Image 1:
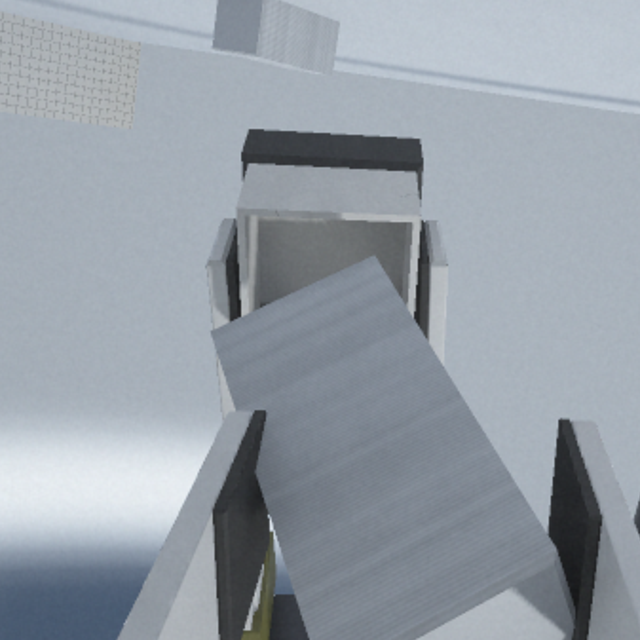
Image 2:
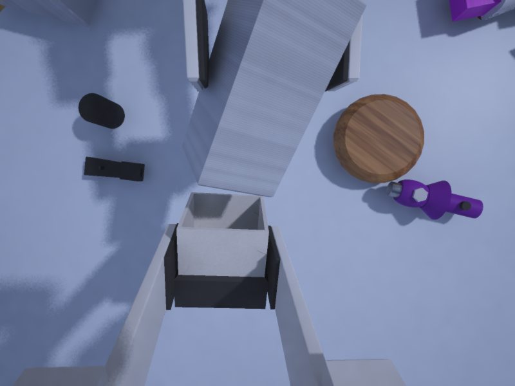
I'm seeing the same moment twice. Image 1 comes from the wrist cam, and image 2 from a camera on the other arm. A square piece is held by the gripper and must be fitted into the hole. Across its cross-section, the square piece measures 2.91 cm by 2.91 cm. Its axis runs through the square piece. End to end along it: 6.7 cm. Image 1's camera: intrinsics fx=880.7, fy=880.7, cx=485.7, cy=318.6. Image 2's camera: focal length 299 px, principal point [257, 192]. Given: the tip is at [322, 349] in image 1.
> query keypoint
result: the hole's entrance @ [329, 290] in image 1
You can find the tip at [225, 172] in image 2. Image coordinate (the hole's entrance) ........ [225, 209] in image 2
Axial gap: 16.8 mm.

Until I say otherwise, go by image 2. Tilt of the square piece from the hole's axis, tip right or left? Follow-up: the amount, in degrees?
Left, 18.1 degrees

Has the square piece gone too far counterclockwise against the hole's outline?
Yes

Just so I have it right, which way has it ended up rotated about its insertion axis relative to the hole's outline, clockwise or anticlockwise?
Anticlockwise

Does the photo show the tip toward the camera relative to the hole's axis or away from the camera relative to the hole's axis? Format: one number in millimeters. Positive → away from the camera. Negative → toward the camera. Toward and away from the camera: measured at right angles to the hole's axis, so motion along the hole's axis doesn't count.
-2

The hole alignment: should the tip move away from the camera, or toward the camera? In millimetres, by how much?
Away, 2 mm

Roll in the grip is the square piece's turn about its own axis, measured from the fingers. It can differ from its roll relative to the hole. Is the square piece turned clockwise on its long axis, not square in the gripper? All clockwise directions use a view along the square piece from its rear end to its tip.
No

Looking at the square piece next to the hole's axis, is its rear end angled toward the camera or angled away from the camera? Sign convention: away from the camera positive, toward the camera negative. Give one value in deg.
-4.1
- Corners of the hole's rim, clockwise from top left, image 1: [244, 215], [413, 222], [404, 356], [250, 353]
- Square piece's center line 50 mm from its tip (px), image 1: [425, 569]
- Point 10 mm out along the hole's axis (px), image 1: [327, 318]
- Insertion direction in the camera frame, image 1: [-0.11, -0.54, 0.83]
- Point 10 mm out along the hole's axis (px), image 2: [226, 187]
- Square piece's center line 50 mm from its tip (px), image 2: [279, 35]
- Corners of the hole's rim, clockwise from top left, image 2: [193, 193], [260, 196], [264, 230], [181, 226]
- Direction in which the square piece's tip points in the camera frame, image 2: [-0.38, 0.83, 0.40]
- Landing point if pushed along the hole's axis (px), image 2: [224, 212]
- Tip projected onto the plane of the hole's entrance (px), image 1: [326, 299]
